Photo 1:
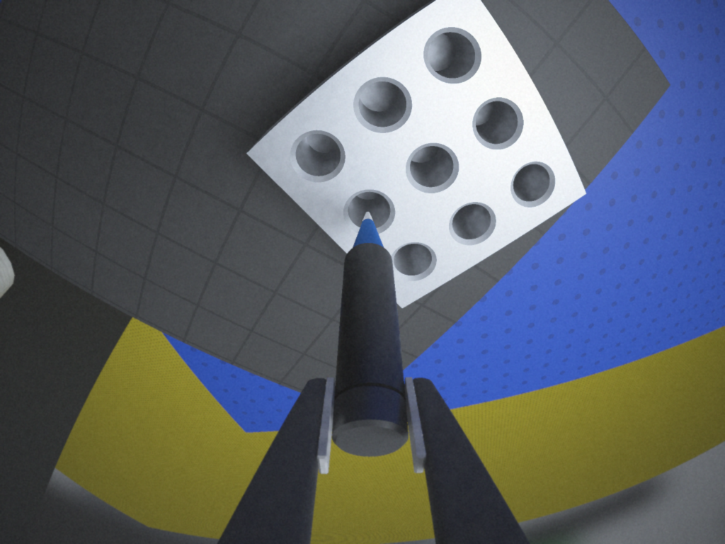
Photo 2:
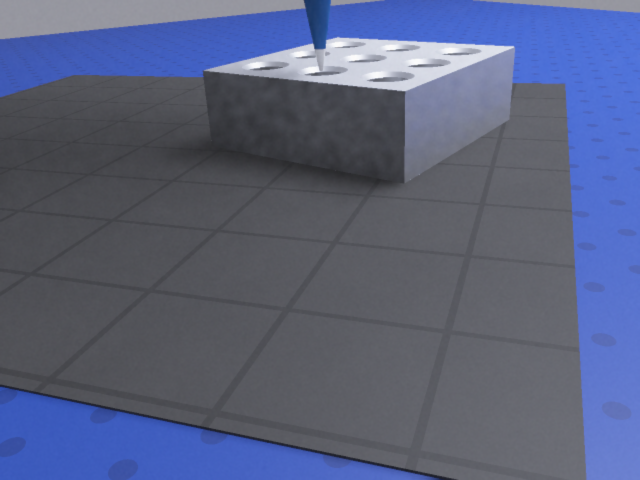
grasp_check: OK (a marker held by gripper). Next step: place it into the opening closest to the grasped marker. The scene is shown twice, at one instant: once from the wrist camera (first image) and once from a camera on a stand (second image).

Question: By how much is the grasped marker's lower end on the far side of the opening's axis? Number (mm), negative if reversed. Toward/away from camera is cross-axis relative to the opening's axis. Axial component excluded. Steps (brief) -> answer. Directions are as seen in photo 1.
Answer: Photo 1: leading end at (367, 213), opening at (369, 213)
Photo 2: leading end at (321, 70), opening at (322, 70)
Let g be the gap along the axis, d the offset away from photo 1's camera, and s the offset to the right in photo 1
s ≈ -0.7 mm
In photo 1 it looks 0.1 mm out along the axis: 0.46 g + 0.89 d = 0.1
In photo 2 it looks 0.1 mm out along the axis: 0.98 g - 0.17 d + 0.05 s = 0.1
Solving: g = 0.1 mm, d = 0.0 mm
So: 0.0
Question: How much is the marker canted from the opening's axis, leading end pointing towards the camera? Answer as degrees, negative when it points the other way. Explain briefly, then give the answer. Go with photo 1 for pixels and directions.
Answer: Leading end at (367, 213)
50 mm back along its center line: (368, 286)
If it were straight, that would be at (369, 285)
The difference has a component of 0.5 px further from the camera
At about 2.48 px/mm, that's 0.5 / 2.48 = 0.2 mm
Its tail end leans asin(0.2 / 50) = 0° that way
So: 0
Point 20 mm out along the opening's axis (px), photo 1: (370, 236)
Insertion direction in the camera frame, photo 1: [0.00, -0.59, 0.81]
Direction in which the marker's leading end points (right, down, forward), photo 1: [0.01, -0.59, 0.81]
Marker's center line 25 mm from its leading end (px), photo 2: (318, 10)
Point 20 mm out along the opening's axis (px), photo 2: (320, 23)
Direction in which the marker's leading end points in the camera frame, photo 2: [0.05, 0.90, 0.43]
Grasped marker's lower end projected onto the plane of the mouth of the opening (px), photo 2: (321, 70)
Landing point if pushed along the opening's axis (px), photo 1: (367, 213)
